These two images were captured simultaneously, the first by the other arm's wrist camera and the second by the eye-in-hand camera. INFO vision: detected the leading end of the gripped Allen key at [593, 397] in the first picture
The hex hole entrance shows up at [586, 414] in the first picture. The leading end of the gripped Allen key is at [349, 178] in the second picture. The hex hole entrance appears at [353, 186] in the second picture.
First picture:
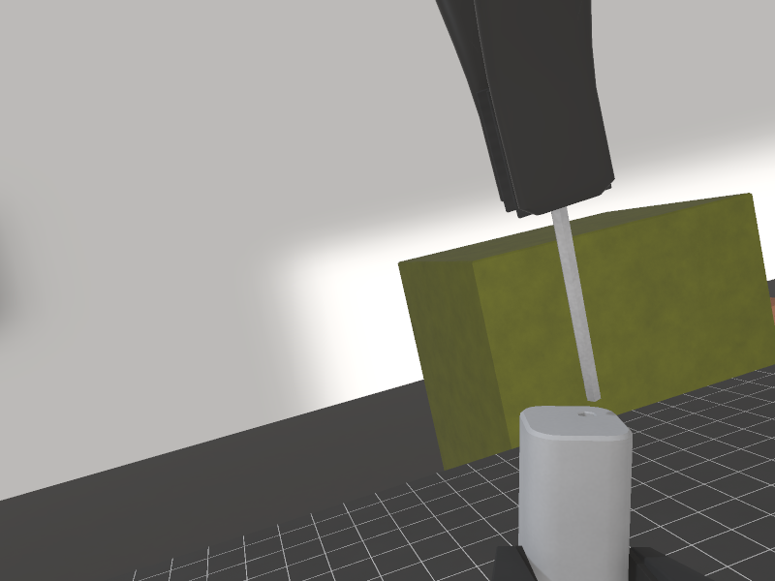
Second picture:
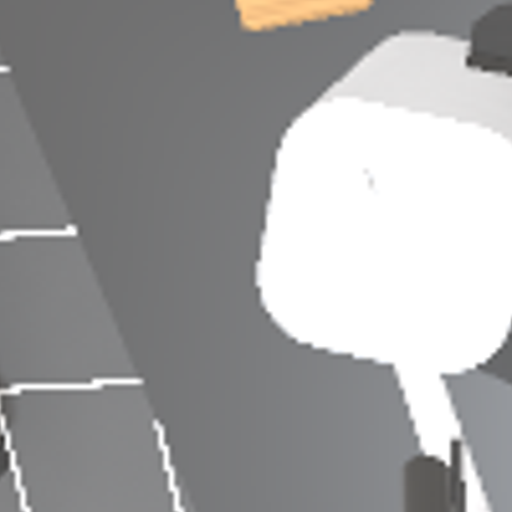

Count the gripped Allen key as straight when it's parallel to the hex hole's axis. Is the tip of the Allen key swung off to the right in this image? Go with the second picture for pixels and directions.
No.
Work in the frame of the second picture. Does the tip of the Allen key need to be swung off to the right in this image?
Yes.
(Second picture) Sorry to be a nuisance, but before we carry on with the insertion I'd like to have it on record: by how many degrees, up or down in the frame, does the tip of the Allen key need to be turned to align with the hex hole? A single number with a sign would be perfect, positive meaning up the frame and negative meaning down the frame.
-18°
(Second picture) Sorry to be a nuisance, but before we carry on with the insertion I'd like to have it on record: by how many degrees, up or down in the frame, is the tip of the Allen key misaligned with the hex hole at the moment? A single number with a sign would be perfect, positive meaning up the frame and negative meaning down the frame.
+18°
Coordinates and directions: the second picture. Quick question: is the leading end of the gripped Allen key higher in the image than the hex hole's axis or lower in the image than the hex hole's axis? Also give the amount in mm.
1.4 mm higher
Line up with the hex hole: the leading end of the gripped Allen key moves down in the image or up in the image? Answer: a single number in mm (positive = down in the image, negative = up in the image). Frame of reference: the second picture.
1.4
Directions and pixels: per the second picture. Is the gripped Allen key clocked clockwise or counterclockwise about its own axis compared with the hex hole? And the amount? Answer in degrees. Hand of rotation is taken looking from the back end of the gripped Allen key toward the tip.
Can't tell exactly from this view: probably between 19 degrees clockwise and 12 degrees counterclockwise. I'd look again from closer, or from another side.
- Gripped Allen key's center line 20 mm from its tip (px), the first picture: [579, 322]
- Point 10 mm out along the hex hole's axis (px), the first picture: [587, 369]
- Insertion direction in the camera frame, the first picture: [0.01, 0.99, 0.11]
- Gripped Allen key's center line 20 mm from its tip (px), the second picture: [395, 309]
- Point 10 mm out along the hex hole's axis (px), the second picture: [333, 210]
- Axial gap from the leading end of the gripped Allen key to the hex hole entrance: 3.7 mm
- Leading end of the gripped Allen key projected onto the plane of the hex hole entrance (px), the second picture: [356, 170]
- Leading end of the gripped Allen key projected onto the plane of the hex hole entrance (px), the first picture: [593, 414]
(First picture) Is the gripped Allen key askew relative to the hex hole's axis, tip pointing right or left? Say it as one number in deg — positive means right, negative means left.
9
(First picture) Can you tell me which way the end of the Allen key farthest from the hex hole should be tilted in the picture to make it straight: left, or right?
Right
